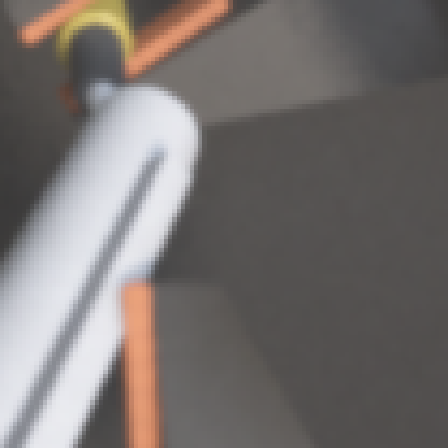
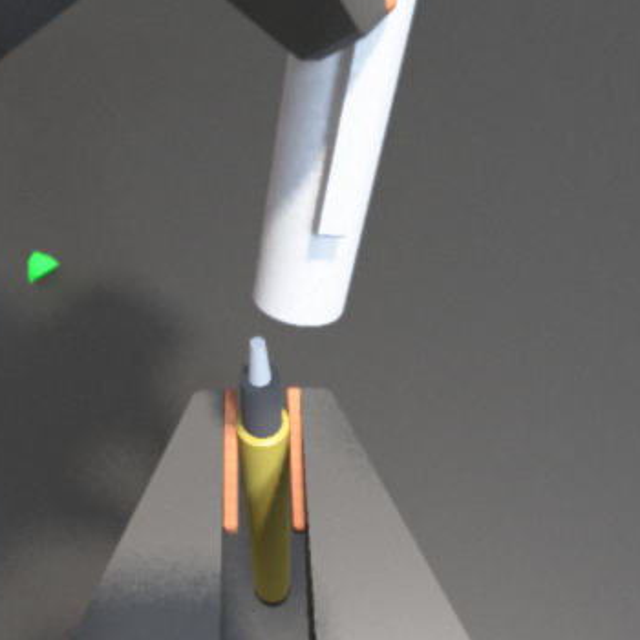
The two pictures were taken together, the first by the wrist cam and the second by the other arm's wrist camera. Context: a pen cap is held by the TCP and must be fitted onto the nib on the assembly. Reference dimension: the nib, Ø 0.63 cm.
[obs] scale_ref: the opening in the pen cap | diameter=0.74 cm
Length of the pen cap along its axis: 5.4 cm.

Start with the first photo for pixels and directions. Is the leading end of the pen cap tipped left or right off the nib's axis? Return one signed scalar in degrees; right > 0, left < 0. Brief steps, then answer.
Leading end at (144, 134)
30 mm back along its center line: (40, 333)
If it were straight, that would be at (185, 346)
The difference has a component of 141.5 px left
At about 14.35 px/mm, that's 141.5 / 14.35 = 9.9 mm
Its tail end leans asin(9.9 / 30) = 19° that way, so its leading end points right
So: 19
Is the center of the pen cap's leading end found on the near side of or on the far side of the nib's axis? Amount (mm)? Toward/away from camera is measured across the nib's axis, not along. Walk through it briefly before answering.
The first photo: leading end at (144, 134), nib at (107, 131)
The second photo: leading end at (297, 303), nib at (257, 342)
Let g be the gap along the axis, d the offset away from the first photo's camera, and s the offset to the right in the first photo
s ≈ 3.4 mm
In the first photo it looks 0.8 mm out along the axis: 0.49 g + 0.87 d - 0.02 s = 0.8
In the second photo it looks 4.6 mm across the axis (right is positive): -0.92 d - 0.39 s = 4.6
Solving: g = 13.2 mm, d = -6.4 mm
So: 6.4 mm to the near side
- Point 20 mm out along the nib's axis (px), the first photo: (123, 245)
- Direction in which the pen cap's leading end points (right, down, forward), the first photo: [0.34, -0.43, 0.84]
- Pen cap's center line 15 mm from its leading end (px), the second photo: (323, 168)
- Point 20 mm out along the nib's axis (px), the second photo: (250, 223)
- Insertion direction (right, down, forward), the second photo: [0.07, 0.68, 0.73]
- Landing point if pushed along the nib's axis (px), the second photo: (296, 376)
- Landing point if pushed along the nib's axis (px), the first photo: (131, 67)
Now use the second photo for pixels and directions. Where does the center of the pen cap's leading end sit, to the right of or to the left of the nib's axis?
Right
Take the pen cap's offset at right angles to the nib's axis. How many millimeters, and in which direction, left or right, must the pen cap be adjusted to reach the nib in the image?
4.8 mm, left
